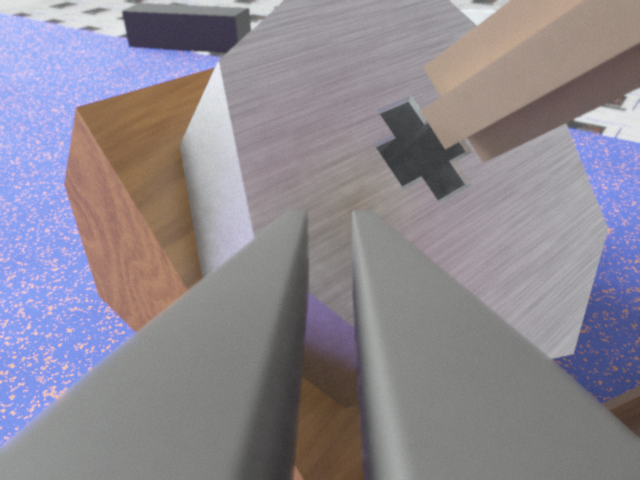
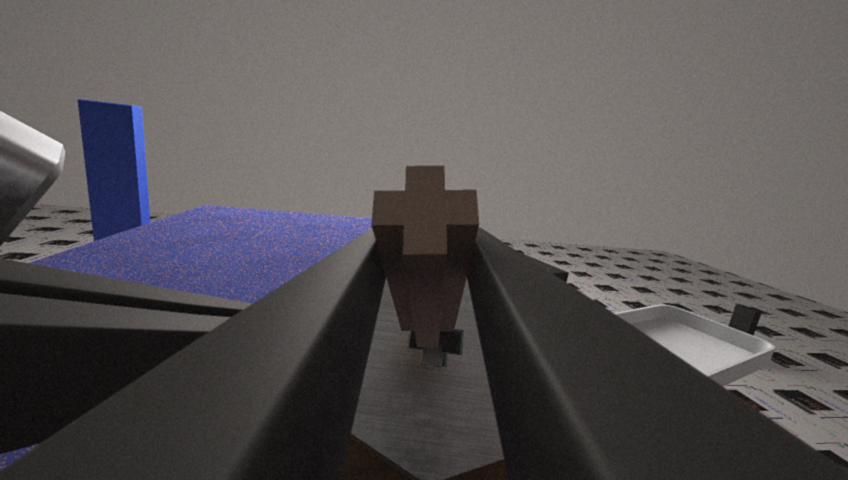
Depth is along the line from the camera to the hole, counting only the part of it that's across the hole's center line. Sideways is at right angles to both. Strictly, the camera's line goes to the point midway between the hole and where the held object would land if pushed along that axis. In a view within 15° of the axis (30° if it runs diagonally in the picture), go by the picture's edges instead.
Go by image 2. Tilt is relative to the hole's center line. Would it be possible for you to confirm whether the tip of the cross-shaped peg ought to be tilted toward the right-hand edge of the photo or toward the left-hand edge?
It ought to be tilted toward the left-hand edge.

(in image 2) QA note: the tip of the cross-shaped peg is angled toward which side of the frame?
Right

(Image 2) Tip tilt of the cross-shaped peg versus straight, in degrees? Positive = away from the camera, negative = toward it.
+8.5°

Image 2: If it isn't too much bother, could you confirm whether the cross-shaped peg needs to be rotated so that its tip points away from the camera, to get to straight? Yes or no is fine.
No

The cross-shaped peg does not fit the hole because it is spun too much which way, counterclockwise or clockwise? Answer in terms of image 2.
counterclockwise

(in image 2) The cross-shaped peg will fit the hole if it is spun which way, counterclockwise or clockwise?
clockwise

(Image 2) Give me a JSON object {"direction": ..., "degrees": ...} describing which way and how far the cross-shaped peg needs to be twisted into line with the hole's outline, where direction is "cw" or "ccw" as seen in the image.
{"direction": "cw", "degrees": 6.4}

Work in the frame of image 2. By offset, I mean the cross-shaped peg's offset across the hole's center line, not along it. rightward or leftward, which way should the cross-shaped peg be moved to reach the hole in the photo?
rightward

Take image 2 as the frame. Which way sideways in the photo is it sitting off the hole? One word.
left

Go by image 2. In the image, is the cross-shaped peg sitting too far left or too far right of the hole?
Left
